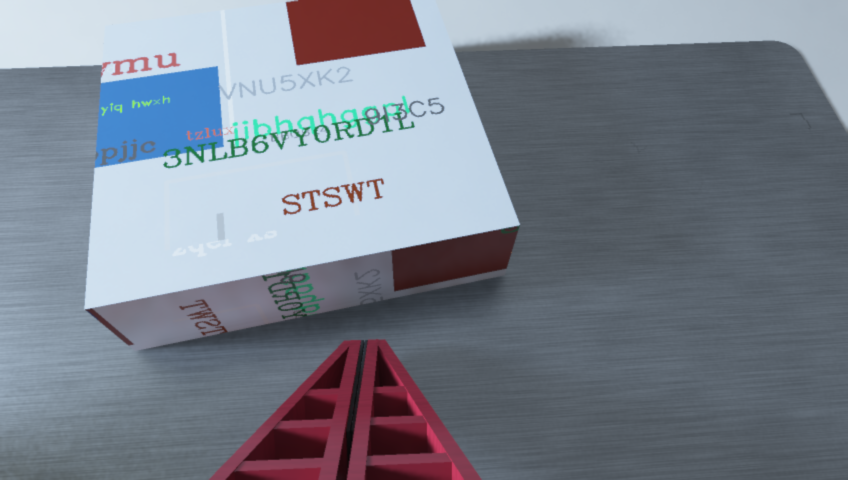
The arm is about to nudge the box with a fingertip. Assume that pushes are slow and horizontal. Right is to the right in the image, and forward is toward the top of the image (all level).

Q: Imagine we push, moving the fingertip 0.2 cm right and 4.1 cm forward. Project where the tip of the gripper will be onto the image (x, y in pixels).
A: (379, 221)

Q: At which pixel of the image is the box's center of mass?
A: (298, 146)

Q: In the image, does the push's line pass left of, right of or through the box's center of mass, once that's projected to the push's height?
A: Right of it

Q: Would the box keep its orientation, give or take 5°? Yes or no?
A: No
